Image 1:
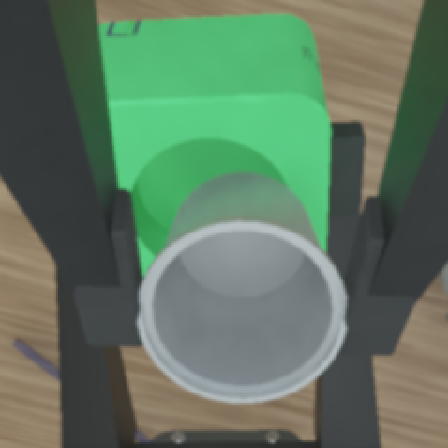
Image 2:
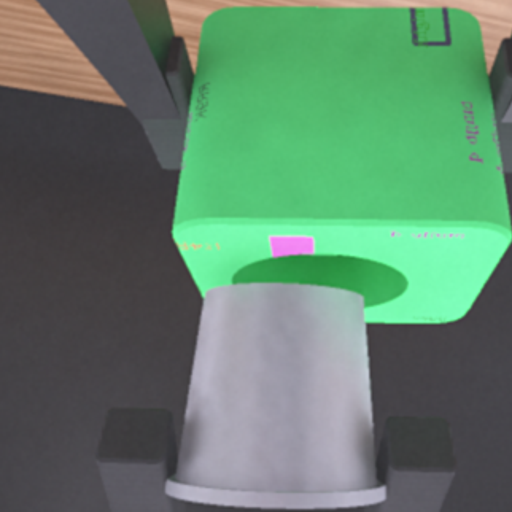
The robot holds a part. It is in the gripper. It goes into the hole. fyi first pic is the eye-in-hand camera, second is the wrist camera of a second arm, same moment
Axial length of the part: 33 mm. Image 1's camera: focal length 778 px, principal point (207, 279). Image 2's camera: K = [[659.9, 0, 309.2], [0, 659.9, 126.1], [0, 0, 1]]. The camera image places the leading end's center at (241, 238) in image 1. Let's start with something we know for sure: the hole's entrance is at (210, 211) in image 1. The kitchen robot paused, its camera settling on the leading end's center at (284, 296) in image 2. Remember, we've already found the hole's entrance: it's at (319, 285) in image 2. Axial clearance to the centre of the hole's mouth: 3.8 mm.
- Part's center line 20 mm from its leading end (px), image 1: (241, 283)
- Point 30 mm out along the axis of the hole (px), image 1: (204, 299)
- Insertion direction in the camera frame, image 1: [0.04, -0.61, 0.79]
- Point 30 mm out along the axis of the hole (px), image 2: (317, 452)
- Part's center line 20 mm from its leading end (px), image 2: (279, 410)
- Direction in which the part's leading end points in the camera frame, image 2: [0.03, -0.92, 0.39]
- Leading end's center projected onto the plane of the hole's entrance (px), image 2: (285, 277)
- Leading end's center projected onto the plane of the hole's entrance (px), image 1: (242, 228)
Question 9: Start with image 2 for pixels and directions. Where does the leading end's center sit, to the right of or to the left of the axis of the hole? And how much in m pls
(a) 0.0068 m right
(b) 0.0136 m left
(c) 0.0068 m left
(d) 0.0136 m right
c
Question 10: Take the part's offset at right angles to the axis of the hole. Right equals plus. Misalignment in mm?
-6.8 mm
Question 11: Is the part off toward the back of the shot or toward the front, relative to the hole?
Toward the front
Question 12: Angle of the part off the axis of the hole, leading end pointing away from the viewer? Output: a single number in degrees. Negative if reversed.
-9
